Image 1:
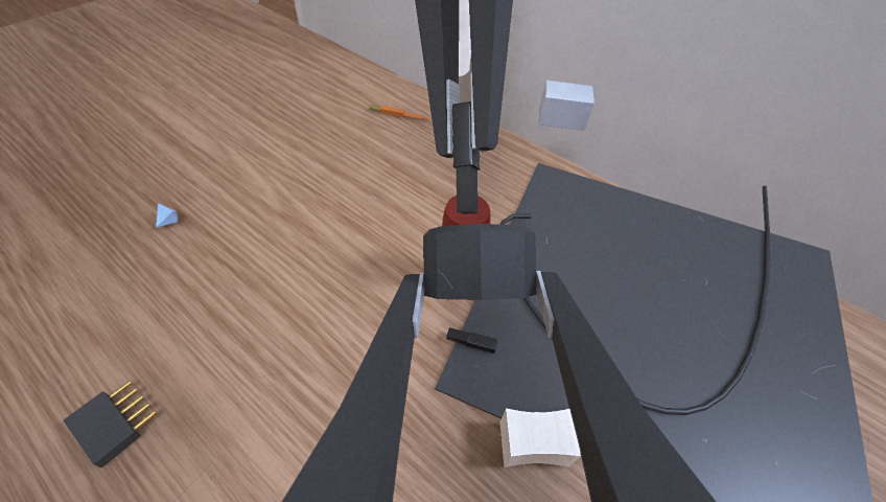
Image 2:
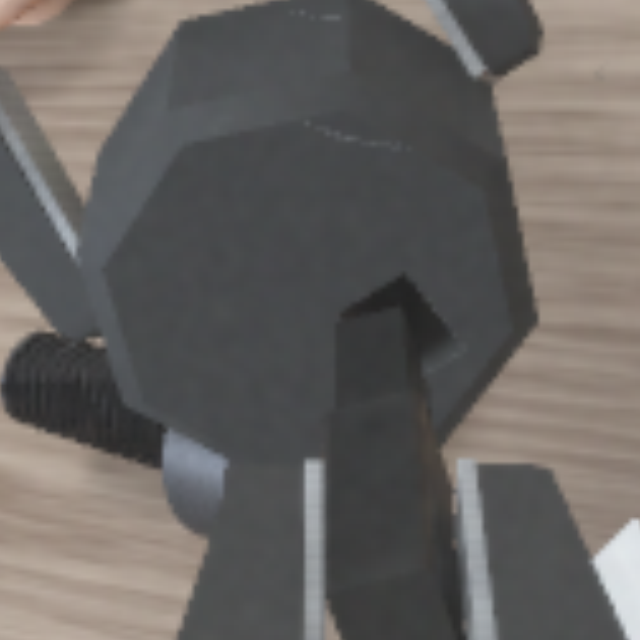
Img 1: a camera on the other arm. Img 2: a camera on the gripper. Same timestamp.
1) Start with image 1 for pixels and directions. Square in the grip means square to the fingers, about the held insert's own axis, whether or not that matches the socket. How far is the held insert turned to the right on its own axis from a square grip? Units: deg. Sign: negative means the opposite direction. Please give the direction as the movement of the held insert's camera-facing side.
16.1

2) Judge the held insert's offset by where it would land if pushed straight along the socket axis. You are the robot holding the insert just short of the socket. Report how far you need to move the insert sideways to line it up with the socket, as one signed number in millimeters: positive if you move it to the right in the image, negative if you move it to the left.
-1 mm

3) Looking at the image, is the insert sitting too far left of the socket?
No

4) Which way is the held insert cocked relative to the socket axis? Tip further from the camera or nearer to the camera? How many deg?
0.0 degrees

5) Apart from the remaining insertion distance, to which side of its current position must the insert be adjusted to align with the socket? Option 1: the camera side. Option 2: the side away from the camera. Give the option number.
2

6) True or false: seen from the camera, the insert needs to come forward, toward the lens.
False

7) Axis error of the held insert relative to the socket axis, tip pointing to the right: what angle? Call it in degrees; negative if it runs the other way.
0.0

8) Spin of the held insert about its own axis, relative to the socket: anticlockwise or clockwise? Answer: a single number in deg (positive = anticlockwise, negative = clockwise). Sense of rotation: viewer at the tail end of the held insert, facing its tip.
-18.2
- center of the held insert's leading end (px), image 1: [467, 213]
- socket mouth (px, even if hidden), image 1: [465, 229]
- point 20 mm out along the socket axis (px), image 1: [464, 174]
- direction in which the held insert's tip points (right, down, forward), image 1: [0.02, 1.00, -0.02]
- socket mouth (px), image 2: [402, 332]
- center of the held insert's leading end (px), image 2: [381, 352]
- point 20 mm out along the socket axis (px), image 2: [411, 458]
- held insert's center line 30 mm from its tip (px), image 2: [393, 564]
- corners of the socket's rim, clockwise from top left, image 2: [339, 314], [405, 273], [464, 350], [399, 389]
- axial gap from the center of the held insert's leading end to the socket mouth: 6 mm
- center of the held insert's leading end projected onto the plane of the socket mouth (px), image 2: [379, 319]
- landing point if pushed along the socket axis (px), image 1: [467, 229]

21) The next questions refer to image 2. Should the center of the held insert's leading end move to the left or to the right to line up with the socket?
right

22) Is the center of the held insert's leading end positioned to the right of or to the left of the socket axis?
left
